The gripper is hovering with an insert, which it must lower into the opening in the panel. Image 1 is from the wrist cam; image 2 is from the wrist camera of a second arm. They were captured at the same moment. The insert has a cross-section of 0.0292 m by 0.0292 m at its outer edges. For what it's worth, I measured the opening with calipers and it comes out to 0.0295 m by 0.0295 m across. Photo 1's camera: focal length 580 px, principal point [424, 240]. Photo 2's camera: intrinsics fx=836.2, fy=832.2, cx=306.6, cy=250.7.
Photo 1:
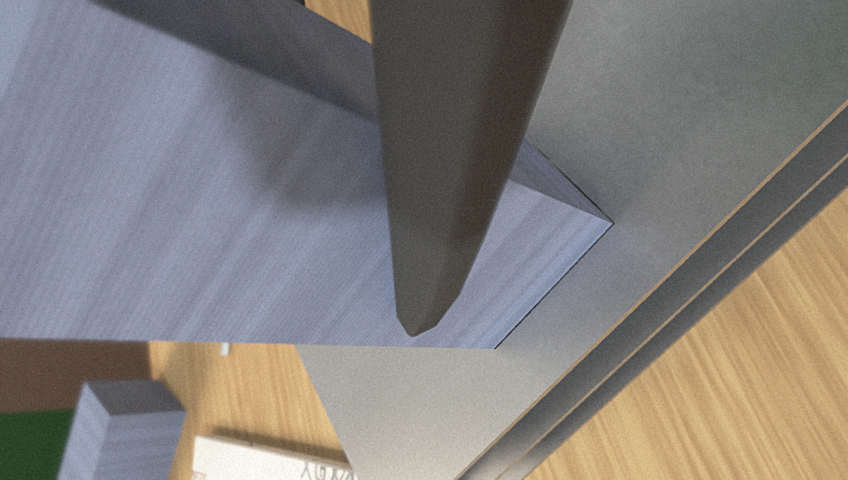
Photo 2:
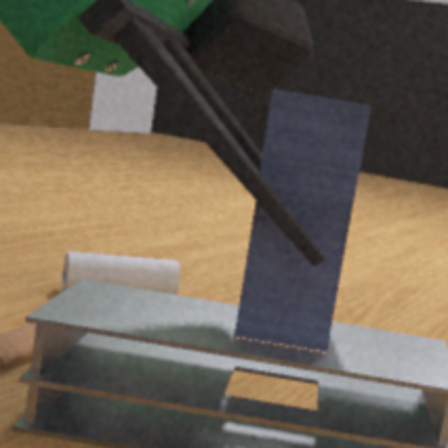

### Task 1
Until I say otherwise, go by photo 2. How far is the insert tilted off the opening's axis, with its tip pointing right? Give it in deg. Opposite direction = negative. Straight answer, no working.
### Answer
0
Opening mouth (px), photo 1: [500, 230]
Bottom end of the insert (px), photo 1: [499, 230]
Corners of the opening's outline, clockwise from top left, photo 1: [506, 117], [615, 223], [494, 350], [412, 235]
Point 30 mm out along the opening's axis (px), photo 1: [381, 195]
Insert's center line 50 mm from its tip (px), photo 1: [253, 157]
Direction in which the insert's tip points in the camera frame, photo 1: [0.65, 0.15, 0.74]
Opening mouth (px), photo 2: [282, 332]
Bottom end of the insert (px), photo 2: [283, 331]
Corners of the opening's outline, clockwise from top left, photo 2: [243, 314], [327, 328], [327, 353], [232, 336]
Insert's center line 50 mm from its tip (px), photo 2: [308, 181]
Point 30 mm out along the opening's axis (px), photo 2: [298, 243]
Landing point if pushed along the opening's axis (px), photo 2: [283, 332]
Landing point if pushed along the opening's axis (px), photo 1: [500, 230]
